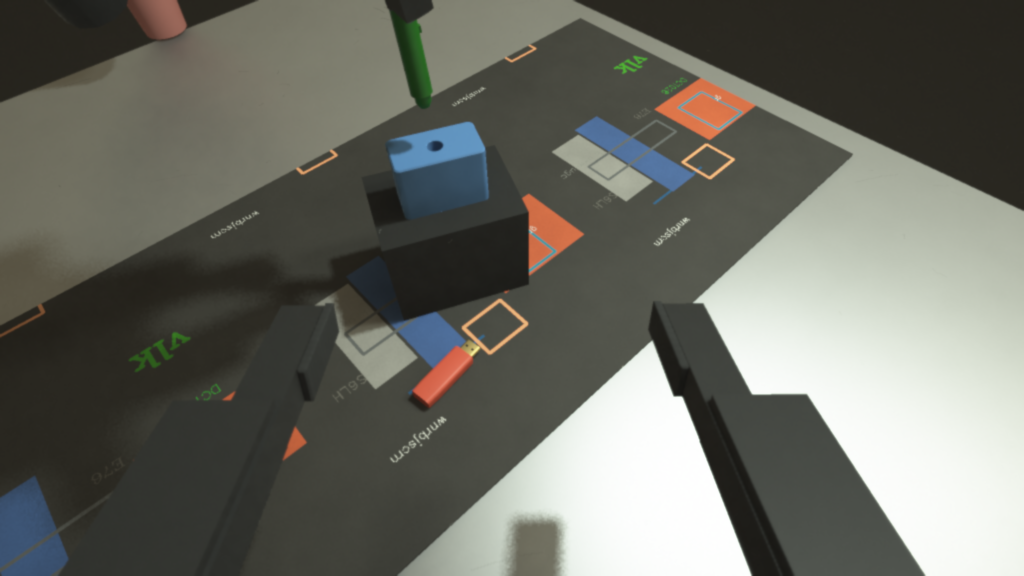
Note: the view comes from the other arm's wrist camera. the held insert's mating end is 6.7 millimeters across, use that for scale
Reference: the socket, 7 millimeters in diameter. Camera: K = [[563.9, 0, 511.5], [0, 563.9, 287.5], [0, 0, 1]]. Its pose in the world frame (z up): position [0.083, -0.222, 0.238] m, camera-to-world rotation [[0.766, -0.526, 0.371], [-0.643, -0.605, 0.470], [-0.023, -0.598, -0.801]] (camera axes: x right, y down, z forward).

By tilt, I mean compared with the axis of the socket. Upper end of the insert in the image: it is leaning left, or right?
left
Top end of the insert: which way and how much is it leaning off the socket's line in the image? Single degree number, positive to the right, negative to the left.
-3°
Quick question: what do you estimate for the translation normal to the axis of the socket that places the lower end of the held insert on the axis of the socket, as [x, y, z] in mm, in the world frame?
[0.1, -2.7, 0.0]
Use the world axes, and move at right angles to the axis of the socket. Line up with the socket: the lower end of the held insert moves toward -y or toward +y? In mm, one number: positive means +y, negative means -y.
-3
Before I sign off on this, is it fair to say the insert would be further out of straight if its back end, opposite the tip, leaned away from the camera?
Yes
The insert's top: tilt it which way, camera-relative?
Toward the camera.
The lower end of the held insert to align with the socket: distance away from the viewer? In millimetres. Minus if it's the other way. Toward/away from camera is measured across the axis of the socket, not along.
-2
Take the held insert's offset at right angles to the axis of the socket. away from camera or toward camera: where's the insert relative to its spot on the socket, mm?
away from camera, 2 mm
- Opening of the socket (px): (434, 145)
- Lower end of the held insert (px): (424, 106)
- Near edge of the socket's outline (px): (435, 151)
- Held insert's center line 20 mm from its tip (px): (413, 57)
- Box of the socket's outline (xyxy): [426, 140, 442, 151]
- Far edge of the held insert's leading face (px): (424, 103)
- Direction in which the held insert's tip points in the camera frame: [0.10, 0.68, 0.73]
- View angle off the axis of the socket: 52 deg
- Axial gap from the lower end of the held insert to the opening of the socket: 18 mm
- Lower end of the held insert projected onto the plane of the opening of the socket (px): (431, 142)
